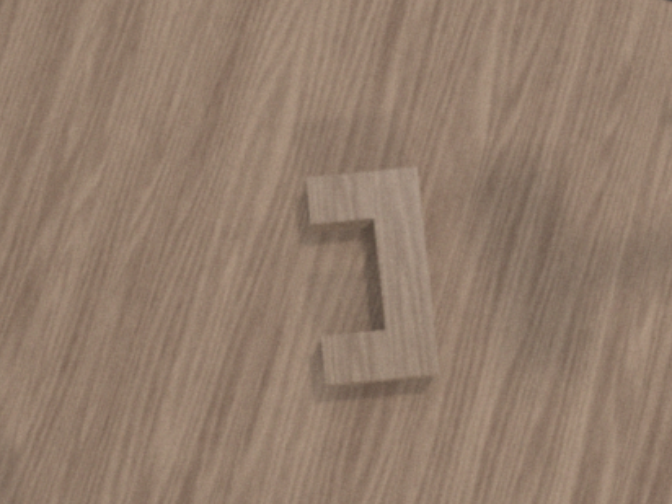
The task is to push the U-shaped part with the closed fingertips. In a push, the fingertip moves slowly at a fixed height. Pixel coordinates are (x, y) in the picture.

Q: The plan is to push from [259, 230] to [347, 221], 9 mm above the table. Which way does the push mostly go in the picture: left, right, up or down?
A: right

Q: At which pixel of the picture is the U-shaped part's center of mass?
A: [381, 276]

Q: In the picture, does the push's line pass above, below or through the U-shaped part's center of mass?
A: Above it

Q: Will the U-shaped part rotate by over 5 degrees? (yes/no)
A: yes
